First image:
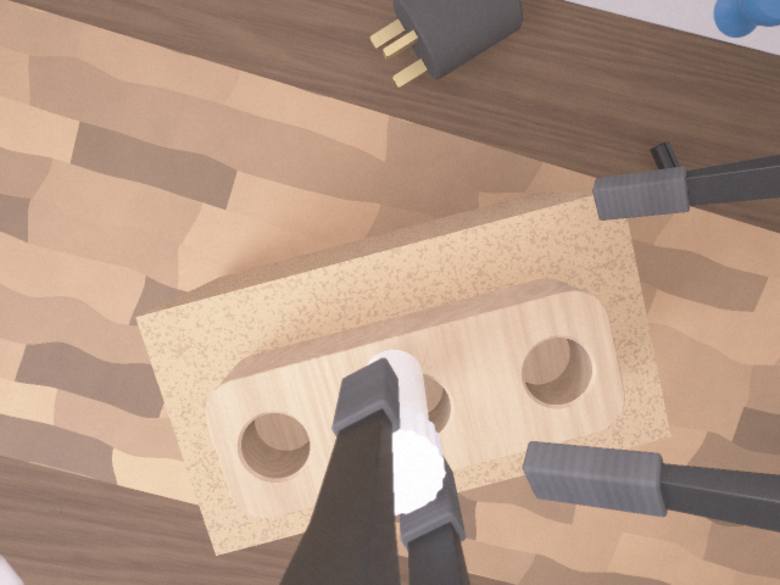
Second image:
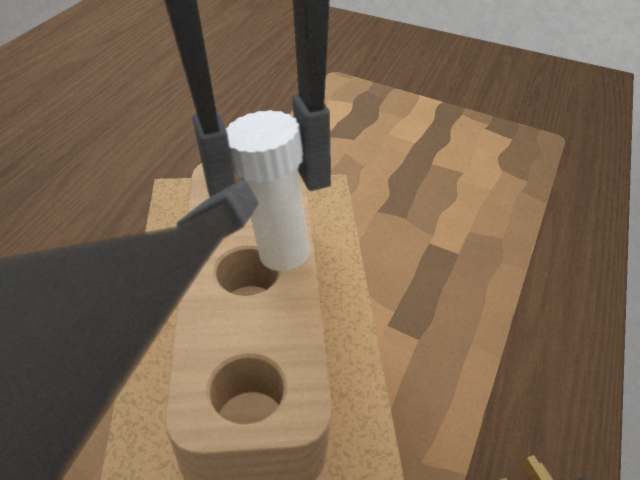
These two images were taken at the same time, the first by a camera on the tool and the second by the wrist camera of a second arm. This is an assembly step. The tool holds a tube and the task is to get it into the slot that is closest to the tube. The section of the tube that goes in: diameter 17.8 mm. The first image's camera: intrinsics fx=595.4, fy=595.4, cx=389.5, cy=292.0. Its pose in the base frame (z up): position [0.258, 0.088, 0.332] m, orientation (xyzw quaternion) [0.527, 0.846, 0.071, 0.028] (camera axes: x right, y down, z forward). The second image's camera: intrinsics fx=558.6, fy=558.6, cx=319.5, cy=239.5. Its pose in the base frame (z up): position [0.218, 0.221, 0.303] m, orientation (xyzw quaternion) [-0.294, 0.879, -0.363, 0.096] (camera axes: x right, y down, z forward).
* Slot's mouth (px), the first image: [416, 409]
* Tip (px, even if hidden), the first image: [393, 375]
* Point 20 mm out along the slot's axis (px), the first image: [421, 434]
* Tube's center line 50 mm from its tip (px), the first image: [395, 470]
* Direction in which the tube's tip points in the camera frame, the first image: [0.00, -0.29, 0.96]
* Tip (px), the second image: [285, 254]
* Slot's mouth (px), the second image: [247, 269]
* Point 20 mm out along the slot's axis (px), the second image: [244, 229]
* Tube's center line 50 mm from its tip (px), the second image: [261, 133]
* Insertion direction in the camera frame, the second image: [-0.04, 0.69, 0.72]
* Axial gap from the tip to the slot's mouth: 2.9 mm
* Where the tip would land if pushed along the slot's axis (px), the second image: [285, 259]
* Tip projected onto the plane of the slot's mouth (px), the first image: [393, 372]
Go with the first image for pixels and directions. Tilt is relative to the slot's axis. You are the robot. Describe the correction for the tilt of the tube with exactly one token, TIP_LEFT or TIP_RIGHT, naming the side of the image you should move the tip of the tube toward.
TIP_LEFT
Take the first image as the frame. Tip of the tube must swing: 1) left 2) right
1
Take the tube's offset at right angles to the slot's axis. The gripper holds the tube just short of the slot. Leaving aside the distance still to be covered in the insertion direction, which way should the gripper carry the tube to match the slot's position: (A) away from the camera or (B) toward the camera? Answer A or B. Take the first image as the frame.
A
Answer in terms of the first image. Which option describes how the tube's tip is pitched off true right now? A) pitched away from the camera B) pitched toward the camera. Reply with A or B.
B
